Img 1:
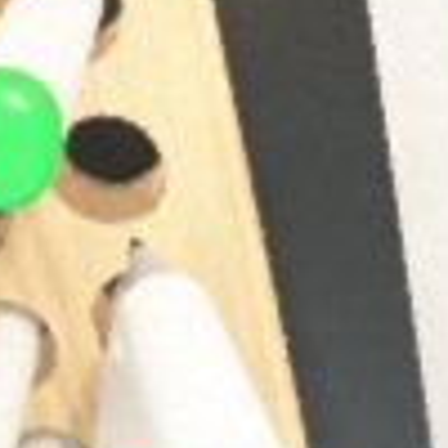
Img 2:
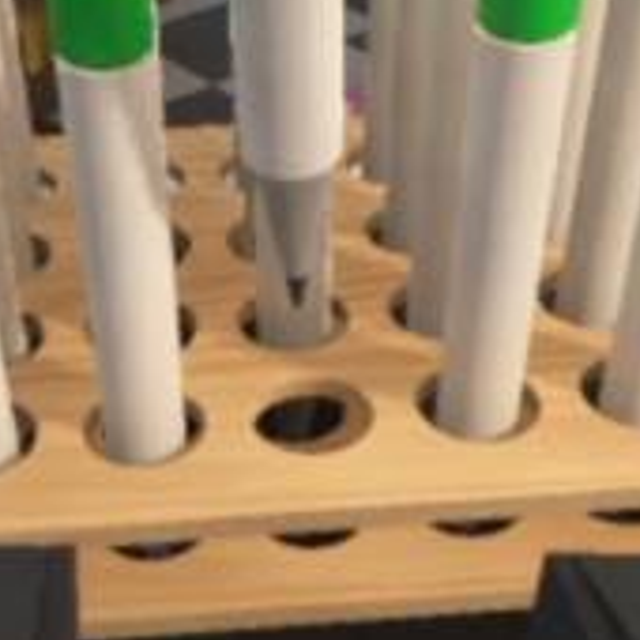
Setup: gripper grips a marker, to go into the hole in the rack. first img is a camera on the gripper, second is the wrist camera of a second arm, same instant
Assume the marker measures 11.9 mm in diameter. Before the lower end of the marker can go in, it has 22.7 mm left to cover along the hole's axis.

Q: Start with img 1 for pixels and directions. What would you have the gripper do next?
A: Tilt the marker's tail end 10.4° left, pivoting on its leading end. Shift the marker 5.2 mm left. Then slide it straight in.
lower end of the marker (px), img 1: (133, 240)
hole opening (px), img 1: (106, 175)
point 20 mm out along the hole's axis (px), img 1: (97, 222)
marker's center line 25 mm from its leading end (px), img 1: (163, 317)
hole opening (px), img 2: (311, 412)
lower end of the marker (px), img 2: (297, 304)
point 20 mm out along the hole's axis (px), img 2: (312, 300)
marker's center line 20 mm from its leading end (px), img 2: (292, 186)
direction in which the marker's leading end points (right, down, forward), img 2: [0.07, 0.62, 0.78]
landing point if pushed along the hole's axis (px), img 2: (296, 433)
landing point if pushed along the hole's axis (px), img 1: (139, 185)

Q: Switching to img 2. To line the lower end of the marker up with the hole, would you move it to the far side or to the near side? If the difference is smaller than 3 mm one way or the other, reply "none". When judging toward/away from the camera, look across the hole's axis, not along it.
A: far side
